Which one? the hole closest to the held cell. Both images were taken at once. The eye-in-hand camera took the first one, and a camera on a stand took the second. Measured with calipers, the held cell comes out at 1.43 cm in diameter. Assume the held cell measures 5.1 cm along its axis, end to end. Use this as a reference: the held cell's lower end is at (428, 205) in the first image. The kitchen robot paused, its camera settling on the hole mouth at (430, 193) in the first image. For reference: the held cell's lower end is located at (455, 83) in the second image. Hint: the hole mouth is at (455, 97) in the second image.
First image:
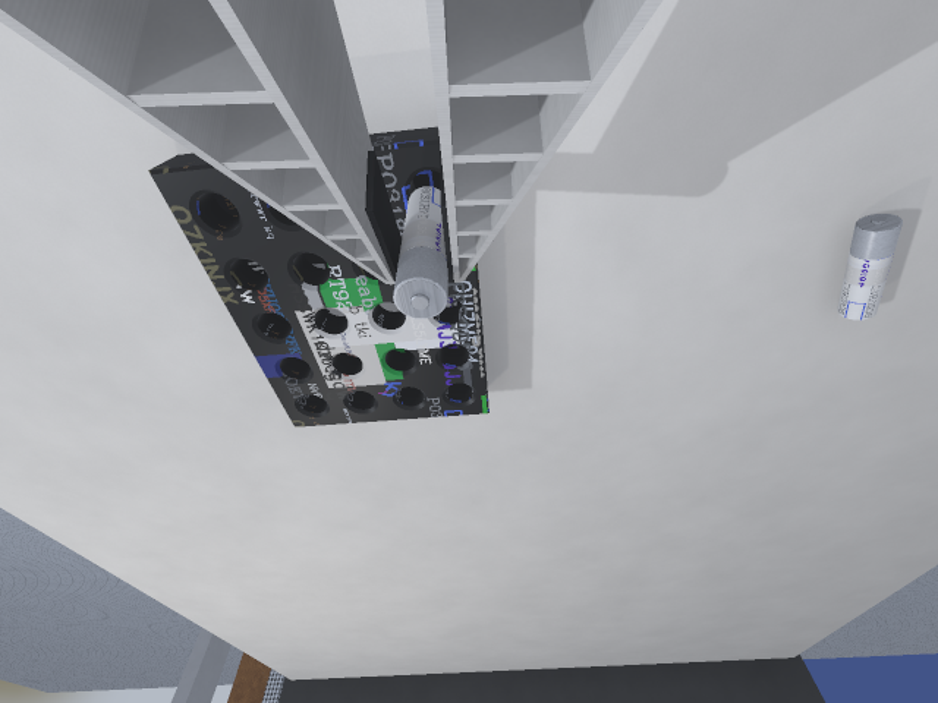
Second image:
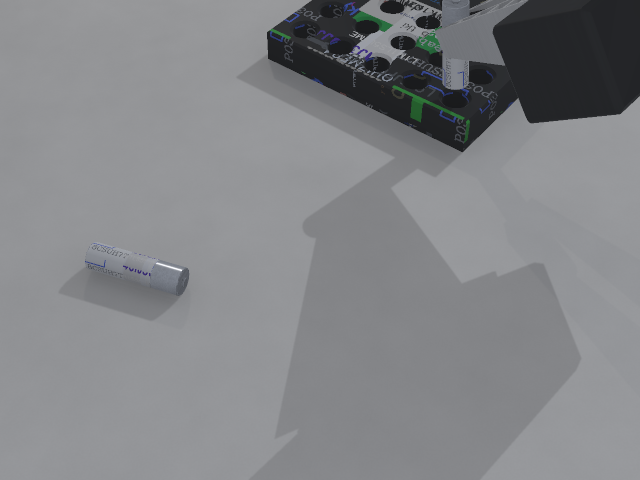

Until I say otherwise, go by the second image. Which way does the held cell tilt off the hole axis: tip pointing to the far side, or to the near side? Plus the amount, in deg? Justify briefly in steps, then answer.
If it were straight, the held cell would be seen about 53° from end-on
It's seen about 57° from end-on
Its rear end leans 57 - 53 = 4° to the far side, so its tip points to the near side
Answer: 4 deg to the near side

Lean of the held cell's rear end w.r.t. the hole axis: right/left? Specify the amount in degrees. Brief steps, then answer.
Tip at (455, 83)
30 mm back along its center line: (455, 35)
If it were straight, that would be at (461, 37)
The difference has a component of 5.9 px left
At about 1.89 px/mm, that's 5.9 / 1.89 = 3.1 mm
Its rear end leans asin(3.1 / 30) = 6° that way, so its tip points right
Answer: 6 deg left
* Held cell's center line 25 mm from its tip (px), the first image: (425, 246)
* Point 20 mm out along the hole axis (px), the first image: (427, 215)
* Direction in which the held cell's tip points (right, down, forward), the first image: [-0.01, -0.73, 0.68]
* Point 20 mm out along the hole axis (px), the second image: (458, 68)
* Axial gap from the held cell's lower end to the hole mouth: 9.7 mm
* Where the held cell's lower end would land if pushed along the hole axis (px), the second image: (453, 97)
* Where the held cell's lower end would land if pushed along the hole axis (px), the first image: (430, 195)

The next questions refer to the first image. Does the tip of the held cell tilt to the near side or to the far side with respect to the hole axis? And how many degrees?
7 deg to the near side

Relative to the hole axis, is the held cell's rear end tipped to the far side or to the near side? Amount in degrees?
7 deg to the far side

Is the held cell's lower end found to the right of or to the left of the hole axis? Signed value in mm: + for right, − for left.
0.2
